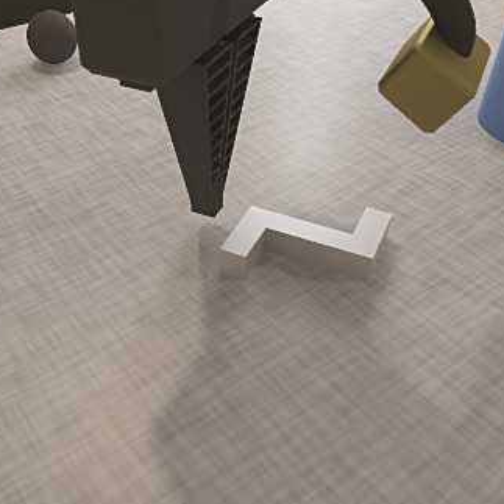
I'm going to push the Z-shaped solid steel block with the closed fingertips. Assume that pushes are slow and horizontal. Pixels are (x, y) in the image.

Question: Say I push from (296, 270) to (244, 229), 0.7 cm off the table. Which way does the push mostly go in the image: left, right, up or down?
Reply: left

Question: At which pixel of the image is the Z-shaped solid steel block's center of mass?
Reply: (307, 242)

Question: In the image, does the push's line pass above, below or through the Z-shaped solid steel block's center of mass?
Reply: Below it

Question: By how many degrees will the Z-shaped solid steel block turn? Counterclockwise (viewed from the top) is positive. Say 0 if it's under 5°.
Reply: -23
